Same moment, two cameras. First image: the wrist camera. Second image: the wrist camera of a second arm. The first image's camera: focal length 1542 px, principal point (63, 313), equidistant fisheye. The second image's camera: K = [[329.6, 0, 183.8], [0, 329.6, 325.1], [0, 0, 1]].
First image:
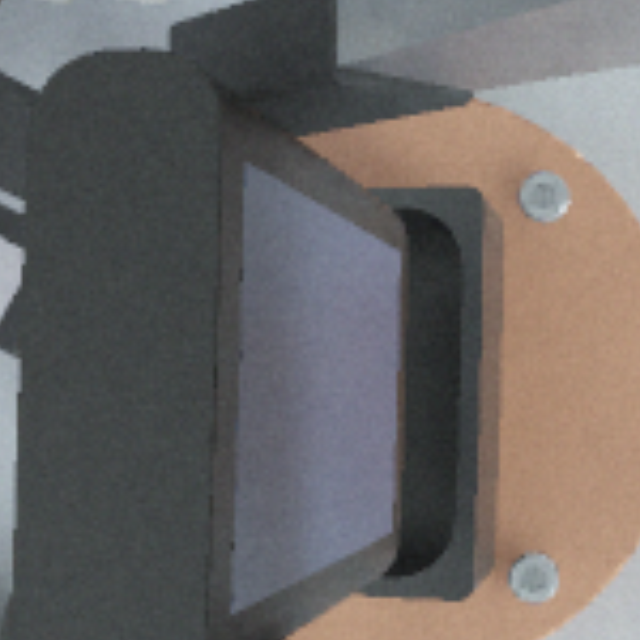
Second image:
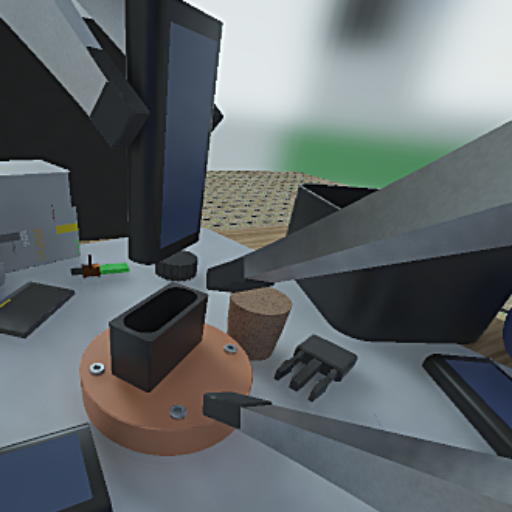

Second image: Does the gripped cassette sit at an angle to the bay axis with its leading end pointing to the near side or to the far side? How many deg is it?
0°

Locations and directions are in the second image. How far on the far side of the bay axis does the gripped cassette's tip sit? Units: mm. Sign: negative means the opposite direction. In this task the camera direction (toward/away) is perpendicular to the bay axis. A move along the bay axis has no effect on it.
0
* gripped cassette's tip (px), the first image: (345, 390)
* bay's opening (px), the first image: (389, 392)
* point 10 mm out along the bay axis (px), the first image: (375, 391)
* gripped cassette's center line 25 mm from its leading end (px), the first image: (290, 389)
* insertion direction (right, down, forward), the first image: [0.37, 0.05, 0.93]
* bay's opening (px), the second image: (163, 307)
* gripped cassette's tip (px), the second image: (166, 247)
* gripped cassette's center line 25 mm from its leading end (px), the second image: (170, 180)
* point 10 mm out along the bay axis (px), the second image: (164, 287)
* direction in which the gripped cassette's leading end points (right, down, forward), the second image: [-0.08, 0.83, 0.56]
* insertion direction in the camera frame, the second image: [-0.08, 0.83, 0.56]
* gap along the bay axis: 28 mm
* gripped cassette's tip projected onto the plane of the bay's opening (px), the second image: (163, 307)
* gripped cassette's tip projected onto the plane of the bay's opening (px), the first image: (389, 392)
